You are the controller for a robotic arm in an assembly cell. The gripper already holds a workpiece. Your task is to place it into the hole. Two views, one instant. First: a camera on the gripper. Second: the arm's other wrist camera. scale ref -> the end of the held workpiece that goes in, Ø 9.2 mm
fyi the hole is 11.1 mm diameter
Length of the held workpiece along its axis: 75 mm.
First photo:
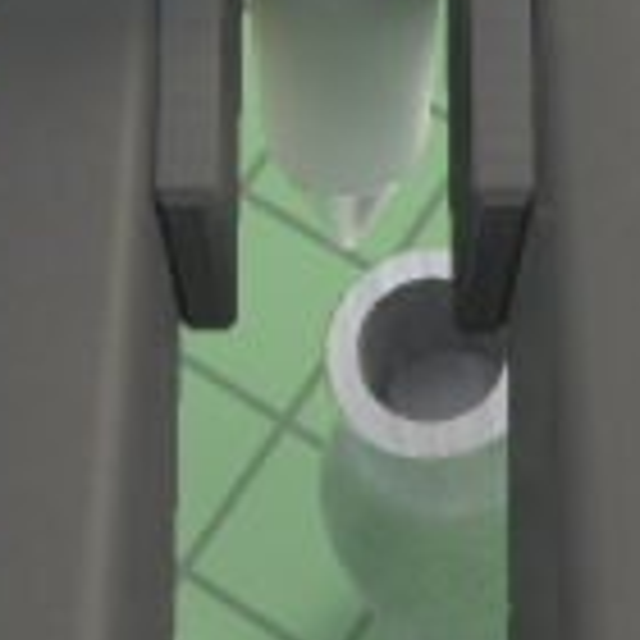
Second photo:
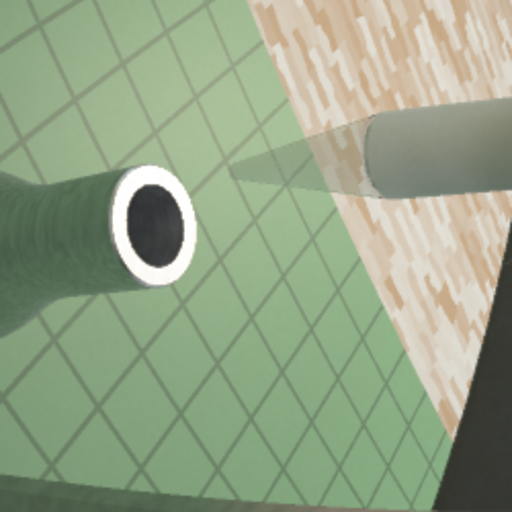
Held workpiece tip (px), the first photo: (344, 236)
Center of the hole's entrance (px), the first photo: (431, 349)
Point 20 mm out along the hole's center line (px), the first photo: (405, 261)
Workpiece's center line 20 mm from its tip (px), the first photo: (344, 120)
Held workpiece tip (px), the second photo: (233, 171)
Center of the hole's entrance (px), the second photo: (156, 225)
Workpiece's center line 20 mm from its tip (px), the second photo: (383, 156)
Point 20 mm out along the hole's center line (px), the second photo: (272, 207)
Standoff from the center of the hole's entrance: 0.0166 m
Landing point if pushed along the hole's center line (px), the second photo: (138, 189)
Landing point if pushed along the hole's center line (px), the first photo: (371, 311)

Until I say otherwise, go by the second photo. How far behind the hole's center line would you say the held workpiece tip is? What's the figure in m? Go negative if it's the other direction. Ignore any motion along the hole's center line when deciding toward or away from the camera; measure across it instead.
-0.0022

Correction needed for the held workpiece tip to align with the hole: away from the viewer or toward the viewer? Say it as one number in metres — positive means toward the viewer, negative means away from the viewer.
-0.0022

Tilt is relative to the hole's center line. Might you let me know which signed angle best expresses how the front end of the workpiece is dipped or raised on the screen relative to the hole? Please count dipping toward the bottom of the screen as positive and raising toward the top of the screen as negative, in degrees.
-3°

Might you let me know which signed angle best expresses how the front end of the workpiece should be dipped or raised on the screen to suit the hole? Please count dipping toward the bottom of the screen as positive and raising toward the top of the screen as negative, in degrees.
+3°

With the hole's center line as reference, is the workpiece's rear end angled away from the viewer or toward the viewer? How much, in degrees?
6° away

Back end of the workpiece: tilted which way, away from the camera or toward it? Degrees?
Away from the camera, 6°
